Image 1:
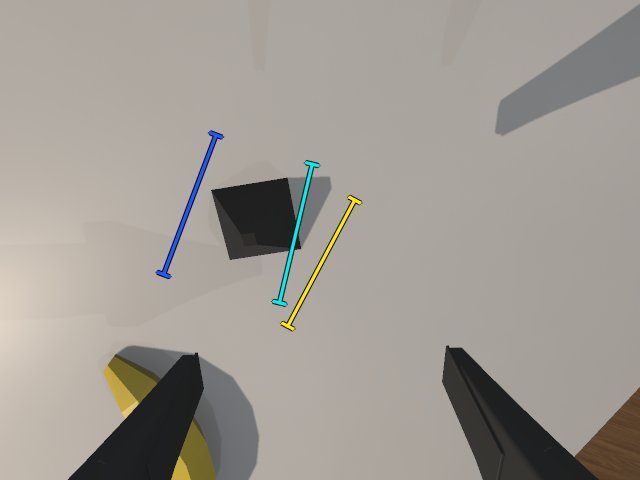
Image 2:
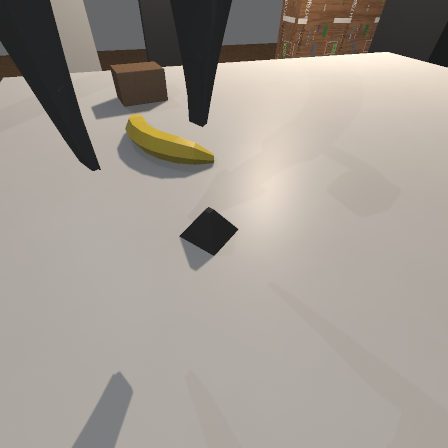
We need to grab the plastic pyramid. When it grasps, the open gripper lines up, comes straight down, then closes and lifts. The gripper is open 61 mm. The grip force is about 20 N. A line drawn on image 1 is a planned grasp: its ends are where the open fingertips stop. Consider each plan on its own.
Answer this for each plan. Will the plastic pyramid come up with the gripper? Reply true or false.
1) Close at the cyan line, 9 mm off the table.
false
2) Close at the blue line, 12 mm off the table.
false
